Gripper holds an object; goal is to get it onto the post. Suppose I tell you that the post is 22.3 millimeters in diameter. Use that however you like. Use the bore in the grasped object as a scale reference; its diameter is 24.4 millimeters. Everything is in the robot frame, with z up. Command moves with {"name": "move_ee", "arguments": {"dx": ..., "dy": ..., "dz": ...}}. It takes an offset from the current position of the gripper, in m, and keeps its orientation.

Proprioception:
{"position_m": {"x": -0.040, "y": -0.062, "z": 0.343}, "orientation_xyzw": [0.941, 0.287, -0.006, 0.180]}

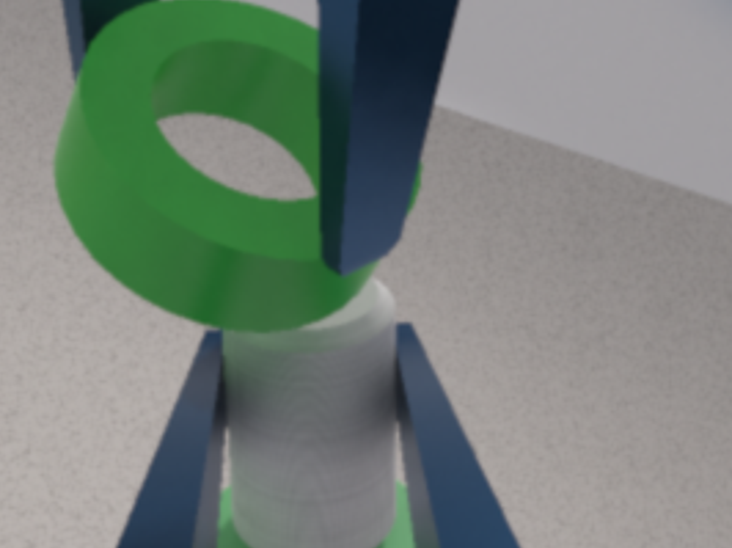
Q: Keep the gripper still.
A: {"name": "move_ee", "arguments": {"dx": 0.000, "dy": 0.000, "dz": 0.000}}

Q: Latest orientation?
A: [0.941, 0.287, -0.006, 0.180]
